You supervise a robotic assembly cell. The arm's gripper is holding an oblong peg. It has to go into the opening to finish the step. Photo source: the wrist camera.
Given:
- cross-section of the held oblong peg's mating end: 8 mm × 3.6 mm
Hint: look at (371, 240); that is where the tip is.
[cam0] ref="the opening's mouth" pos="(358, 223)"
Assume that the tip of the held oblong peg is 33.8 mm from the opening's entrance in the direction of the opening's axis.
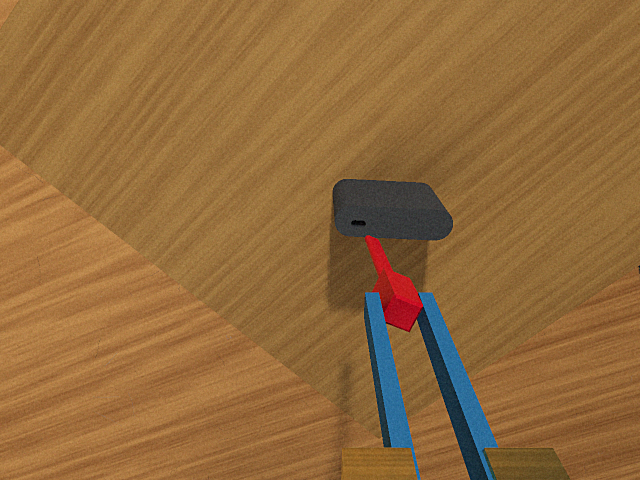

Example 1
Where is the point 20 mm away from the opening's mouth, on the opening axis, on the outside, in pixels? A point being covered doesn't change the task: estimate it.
(361, 238)
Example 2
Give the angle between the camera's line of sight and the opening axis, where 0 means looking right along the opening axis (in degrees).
23.5°
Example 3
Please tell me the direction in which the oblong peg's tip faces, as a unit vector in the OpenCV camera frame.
[-0.01, -0.30, 0.95]
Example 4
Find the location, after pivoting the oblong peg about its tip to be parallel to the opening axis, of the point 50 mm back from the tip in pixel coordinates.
(384, 291)
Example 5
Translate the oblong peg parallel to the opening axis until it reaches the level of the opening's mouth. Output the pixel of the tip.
(365, 215)
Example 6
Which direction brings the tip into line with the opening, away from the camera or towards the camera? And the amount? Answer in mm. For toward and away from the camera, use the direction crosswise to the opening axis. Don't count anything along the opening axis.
away, 4.2 mm
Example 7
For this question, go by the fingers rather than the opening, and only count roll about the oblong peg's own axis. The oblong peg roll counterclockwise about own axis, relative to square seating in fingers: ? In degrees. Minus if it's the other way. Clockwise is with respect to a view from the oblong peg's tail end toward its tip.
-23.1
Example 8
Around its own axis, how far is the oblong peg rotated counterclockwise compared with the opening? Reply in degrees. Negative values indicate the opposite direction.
-20.1
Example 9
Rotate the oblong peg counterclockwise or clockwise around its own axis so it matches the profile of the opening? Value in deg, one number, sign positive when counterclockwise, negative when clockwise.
20.1
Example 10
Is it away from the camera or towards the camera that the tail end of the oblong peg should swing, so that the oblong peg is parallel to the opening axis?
away
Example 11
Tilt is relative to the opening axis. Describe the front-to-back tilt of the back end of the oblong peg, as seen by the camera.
Leaning toward the camera
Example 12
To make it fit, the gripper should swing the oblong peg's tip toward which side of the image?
Right
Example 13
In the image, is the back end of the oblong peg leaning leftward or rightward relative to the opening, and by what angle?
Rightward, 2.6°
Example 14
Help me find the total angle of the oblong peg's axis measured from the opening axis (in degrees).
7.8°
